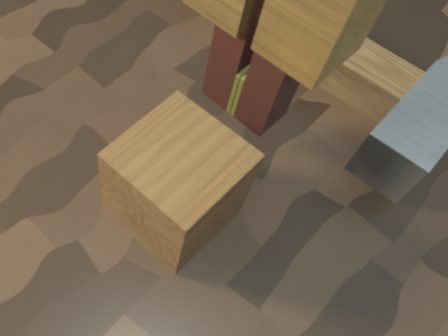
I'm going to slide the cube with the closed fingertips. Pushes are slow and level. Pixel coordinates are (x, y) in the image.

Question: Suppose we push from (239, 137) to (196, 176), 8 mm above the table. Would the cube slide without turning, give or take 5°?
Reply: Yes.
